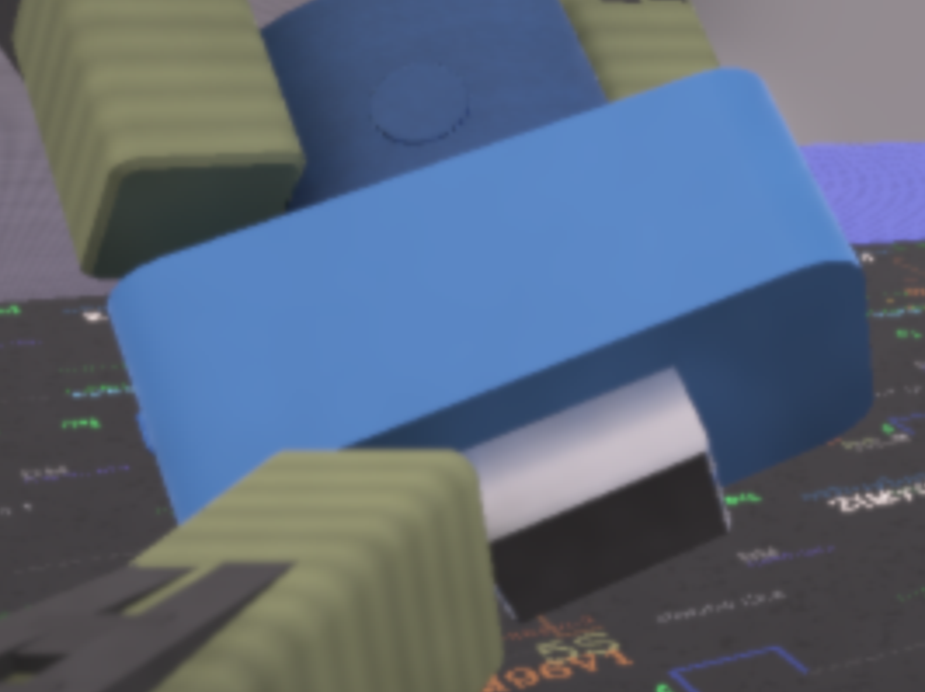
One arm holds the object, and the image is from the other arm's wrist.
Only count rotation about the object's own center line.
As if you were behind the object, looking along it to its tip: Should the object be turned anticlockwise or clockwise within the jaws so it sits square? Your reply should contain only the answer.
anticlockwise

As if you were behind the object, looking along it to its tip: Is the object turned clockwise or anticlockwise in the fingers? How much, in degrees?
clockwise, 29°
